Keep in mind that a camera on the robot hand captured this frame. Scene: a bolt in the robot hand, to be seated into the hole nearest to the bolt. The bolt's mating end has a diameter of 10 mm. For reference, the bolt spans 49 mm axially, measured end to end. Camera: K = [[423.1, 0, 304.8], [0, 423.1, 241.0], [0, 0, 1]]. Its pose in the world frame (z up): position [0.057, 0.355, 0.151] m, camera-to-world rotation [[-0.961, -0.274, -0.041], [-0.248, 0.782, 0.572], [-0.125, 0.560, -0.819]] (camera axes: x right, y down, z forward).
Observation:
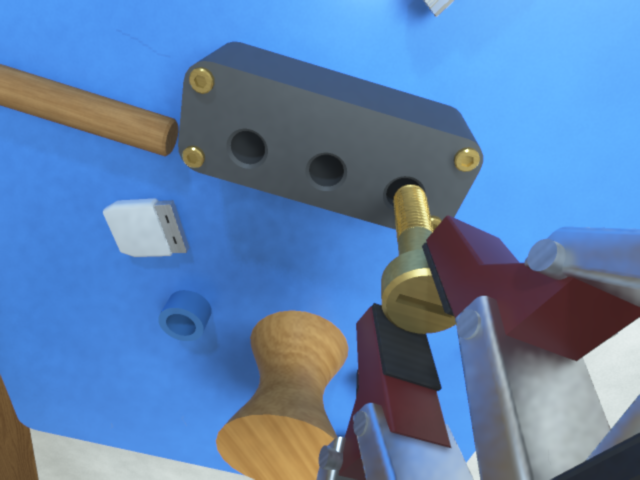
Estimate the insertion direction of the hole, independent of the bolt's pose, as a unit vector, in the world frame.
[0.00, 0.00, -1.00]
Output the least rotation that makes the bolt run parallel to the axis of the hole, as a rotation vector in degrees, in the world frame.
[0, 0, 0]
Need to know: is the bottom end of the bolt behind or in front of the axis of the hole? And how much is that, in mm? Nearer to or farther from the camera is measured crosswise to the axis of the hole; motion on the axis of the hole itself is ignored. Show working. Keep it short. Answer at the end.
Tip at (409, 198), hole at (404, 195)
Gap along the axis ≈ 0.2 mm
Pushed straight in, it lands at (409, 198)
Its miss has a component of 3.7 px away from the viewer
Scale that way ≈ 2.83 px/mm
Offset = 3.7 / 2.83 = 1.3 mm
Answer: 1.3 mm behind
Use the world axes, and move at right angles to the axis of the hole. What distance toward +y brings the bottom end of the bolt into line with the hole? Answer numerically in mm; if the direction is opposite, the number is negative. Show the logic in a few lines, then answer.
Move to the right ≈ -1.6 mm, along [-0.87, -0.49, 0.00]
Move away from the viewer ≈ -1.3 mm, along [-0.49, 0.87, 0.00]
y: -1.6 × -0.49 + -1.3 × 0.87 = -0.3 mm
Answer: -0.3
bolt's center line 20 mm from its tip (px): (414, 233)
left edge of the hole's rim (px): (386, 198)
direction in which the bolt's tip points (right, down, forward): [0.13, -0.56, 0.82]
